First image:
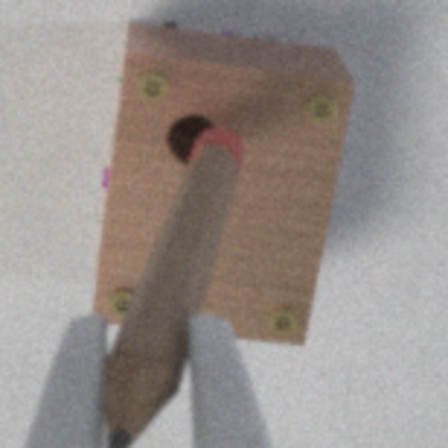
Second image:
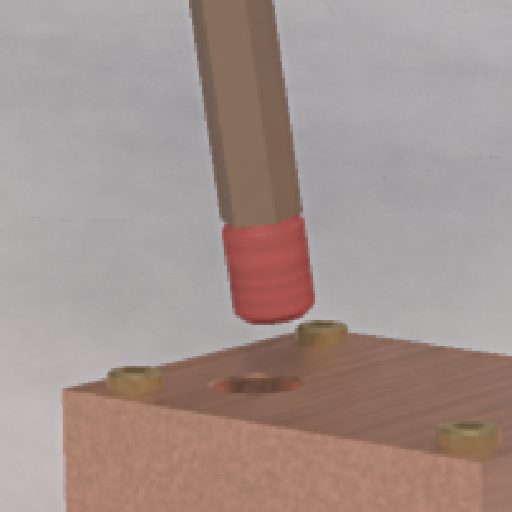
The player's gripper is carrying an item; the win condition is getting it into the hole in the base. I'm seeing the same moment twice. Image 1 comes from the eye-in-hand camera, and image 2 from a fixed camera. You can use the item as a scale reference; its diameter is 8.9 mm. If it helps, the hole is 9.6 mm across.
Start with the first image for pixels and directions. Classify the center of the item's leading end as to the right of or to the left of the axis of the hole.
right
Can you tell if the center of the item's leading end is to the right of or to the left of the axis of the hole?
right
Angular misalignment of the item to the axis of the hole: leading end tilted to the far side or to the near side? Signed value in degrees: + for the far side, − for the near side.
+4
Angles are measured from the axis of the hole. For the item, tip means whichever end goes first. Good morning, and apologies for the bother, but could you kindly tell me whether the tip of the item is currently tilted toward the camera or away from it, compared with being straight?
Away
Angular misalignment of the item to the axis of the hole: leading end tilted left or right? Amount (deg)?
right, 8 degrees
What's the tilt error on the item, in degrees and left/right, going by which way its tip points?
8° right
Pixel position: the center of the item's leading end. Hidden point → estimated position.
x=220, y=149
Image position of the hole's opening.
x=193, y=140
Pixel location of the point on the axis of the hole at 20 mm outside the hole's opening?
x=197, y=177
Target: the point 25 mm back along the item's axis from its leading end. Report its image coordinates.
x=205, y=192
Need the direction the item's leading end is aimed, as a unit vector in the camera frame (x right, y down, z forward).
[0.15, -0.19, 0.97]
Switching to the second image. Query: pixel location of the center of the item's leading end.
x=275, y=315
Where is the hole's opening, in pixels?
x=257, y=383
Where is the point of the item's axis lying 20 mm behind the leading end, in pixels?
x=250, y=134
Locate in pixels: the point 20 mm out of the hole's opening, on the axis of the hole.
x=254, y=196
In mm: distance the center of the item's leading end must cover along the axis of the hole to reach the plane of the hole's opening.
6.6 mm
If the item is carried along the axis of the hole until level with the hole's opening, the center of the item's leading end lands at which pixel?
x=276, y=375
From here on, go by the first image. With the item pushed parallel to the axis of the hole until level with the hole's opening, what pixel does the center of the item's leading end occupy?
x=218, y=138
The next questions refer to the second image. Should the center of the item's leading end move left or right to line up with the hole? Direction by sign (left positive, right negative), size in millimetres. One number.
+2.1
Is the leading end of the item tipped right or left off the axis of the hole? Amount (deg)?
right, 7 degrees
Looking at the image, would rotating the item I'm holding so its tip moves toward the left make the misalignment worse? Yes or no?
No
